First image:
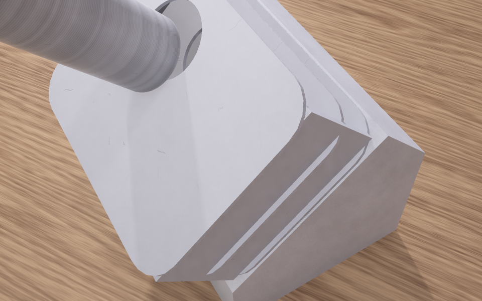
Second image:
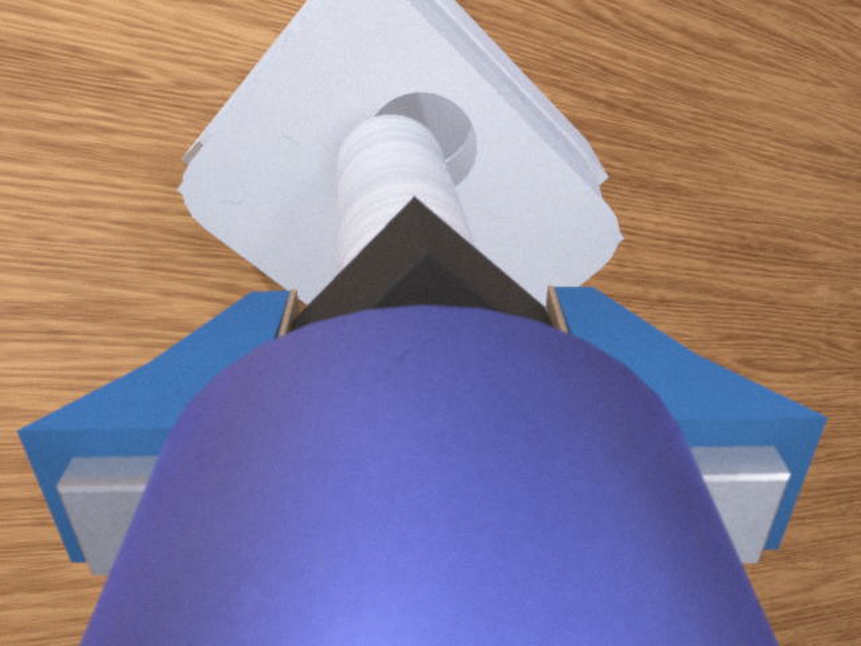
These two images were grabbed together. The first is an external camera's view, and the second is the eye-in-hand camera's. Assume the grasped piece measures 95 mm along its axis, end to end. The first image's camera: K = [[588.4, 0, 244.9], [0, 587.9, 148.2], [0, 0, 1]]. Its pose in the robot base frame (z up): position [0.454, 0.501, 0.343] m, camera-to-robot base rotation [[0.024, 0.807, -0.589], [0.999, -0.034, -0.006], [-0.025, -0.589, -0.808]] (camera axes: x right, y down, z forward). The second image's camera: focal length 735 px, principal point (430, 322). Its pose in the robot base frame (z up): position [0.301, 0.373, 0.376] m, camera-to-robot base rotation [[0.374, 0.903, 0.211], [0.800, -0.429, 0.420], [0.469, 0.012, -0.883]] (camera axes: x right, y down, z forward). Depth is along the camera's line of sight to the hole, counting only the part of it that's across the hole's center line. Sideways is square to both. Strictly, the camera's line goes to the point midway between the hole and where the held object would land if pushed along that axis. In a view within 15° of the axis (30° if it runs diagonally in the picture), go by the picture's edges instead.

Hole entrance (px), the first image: (169, 39)
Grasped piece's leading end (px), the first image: (147, 53)
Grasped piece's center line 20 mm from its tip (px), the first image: (108, 34)
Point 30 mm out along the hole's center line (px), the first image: (103, 9)
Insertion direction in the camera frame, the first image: [0.58, 0.16, 0.80]
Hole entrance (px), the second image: (421, 148)
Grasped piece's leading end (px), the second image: (390, 168)
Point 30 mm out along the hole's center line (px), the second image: (421, 193)
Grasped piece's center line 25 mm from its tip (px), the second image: (397, 205)
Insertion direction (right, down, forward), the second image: [-0.02, -0.55, 0.84]
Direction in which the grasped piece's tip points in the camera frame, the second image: [-0.11, -0.54, 0.83]
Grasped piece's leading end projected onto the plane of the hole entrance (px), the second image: (390, 165)
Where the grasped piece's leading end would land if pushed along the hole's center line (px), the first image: (150, 54)
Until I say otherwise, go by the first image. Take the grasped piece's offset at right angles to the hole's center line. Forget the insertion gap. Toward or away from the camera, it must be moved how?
Toward the camera
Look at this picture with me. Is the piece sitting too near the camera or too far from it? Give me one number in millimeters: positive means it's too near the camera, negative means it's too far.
-5.9 mm
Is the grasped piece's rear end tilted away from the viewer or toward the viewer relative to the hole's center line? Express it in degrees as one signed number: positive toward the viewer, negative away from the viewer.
5
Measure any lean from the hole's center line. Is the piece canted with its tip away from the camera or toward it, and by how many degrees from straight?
Tip away from the camera, 5°
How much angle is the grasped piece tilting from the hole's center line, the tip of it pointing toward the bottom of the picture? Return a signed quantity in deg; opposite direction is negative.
2
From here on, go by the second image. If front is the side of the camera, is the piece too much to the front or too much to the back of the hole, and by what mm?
Too much to the back, 5.2 mm.
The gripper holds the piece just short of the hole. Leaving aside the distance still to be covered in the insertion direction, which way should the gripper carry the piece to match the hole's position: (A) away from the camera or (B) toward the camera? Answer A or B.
B
